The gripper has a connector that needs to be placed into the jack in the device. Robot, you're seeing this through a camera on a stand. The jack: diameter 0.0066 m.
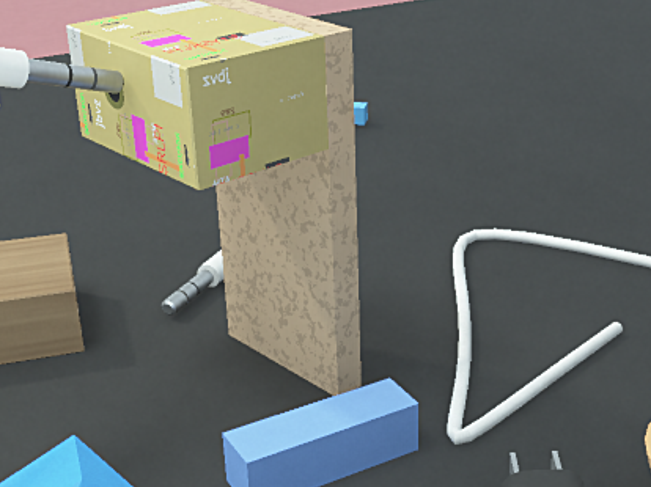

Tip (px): (119, 82)
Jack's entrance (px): (113, 90)
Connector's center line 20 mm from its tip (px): (54, 74)
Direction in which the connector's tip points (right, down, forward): [0.65, -0.02, 0.76]
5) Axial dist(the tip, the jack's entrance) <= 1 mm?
Yes
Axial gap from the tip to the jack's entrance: 0.9 mm
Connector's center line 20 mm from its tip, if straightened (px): (54, 97)
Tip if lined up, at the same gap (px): (110, 91)
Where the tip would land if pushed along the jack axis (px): (122, 82)
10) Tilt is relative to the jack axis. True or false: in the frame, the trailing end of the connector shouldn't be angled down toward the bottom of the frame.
False
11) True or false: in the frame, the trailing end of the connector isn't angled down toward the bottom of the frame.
True
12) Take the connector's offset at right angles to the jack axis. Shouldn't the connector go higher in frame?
No
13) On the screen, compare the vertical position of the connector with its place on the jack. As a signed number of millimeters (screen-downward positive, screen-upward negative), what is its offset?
-1.8 mm
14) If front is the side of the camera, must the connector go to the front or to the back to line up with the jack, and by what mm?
To the back, 6.5 mm.
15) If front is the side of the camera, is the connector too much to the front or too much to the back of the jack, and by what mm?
Too much to the front, 6.5 mm.
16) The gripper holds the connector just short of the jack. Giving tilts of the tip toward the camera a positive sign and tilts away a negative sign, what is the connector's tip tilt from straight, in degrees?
-6°
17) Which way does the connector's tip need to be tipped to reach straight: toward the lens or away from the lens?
Toward the lens, by 6°.
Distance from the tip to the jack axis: 6.7 mm
